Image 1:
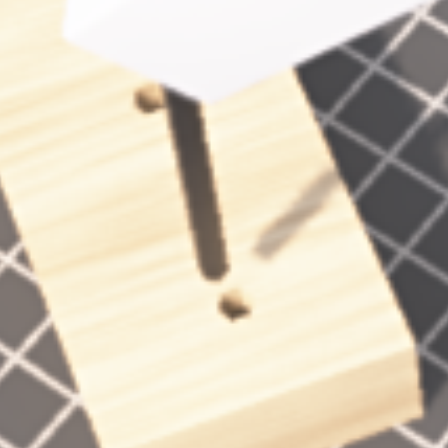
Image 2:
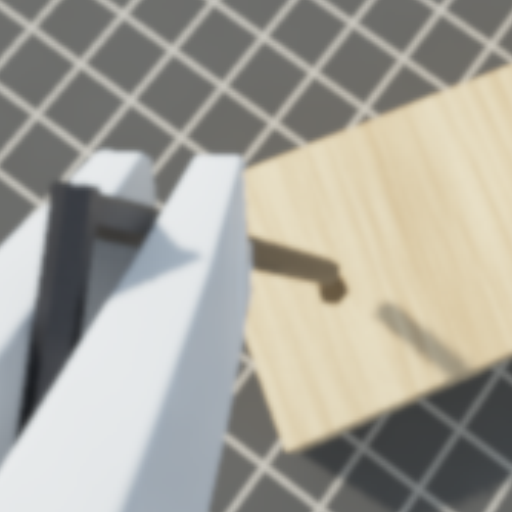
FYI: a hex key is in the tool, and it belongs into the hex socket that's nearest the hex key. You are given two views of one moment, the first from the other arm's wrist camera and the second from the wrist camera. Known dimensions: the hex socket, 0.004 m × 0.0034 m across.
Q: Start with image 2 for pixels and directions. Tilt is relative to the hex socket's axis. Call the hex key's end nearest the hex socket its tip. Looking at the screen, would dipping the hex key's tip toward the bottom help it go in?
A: Yes
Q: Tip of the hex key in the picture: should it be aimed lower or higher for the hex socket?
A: lower
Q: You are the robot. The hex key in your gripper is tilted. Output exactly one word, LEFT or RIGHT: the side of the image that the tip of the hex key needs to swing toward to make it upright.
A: LEFT
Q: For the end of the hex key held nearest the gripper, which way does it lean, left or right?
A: left
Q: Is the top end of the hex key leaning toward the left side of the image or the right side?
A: Left side
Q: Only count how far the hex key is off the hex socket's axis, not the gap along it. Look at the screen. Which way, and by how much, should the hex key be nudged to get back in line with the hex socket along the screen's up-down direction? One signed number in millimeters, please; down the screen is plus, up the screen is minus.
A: +1 mm
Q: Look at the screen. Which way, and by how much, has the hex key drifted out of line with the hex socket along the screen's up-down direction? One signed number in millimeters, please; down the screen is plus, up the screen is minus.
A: -1 mm
